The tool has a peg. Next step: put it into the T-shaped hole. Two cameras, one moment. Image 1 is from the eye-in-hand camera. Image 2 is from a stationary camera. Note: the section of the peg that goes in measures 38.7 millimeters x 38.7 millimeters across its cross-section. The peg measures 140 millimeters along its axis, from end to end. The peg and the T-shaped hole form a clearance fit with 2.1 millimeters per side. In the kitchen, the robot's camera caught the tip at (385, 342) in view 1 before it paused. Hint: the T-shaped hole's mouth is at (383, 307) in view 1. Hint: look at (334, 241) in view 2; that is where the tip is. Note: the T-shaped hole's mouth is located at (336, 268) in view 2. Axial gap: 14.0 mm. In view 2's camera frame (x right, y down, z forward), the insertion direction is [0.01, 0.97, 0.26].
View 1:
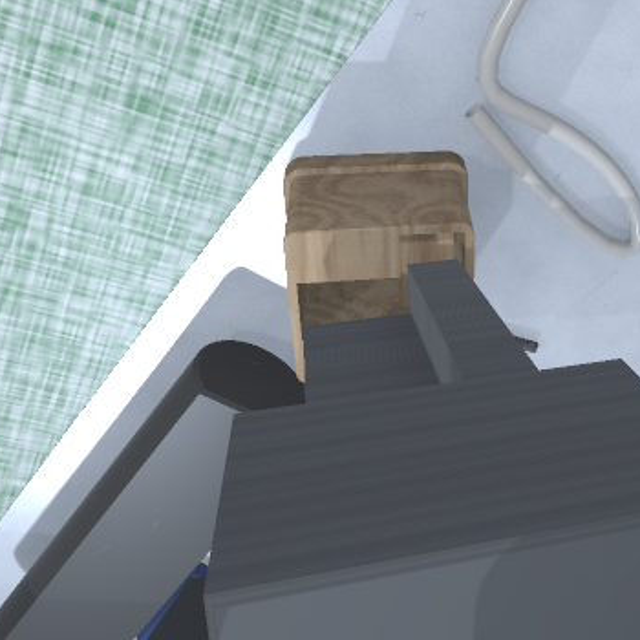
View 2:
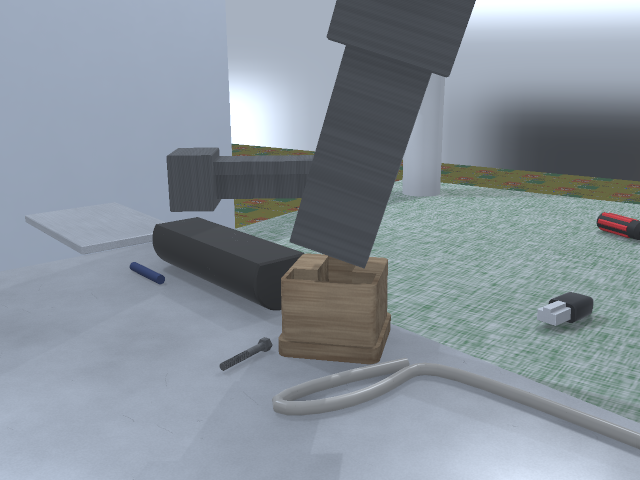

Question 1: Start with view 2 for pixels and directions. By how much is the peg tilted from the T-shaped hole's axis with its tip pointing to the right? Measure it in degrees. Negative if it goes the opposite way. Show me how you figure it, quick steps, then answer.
Tip at (334, 241)
50 mm back along its center line: (363, 149)
If it were straight, that would be at (333, 143)
The difference has a component of 29.3 px to the right
At about 2.07 px/mm, that's 29.3 / 2.07 = 14.2 mm
Its rear end leans asin(14.2 / 50) = 16° that way, so its tip points to the left
Answer: -16
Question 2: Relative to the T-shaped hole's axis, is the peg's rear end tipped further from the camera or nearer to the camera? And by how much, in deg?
nearer, 8°
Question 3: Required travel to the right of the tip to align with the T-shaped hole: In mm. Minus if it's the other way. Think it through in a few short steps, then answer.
Tip at (334, 241), T-shaped hole at (336, 268)
Gap along the axis ≈ 14.0 mm
Pushed straight in, it lands at (334, 268)
Its miss has a component of 2.0 px to the left
Scale that way ≈ 1.95 px/mm
Offset = 2.0 / 1.95 = 1.0 mm
Answer: 1.0
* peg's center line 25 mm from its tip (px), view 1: (396, 378)
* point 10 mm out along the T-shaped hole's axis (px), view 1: (384, 329)
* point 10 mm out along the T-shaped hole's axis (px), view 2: (336, 249)
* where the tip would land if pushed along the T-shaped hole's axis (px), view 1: (383, 310)
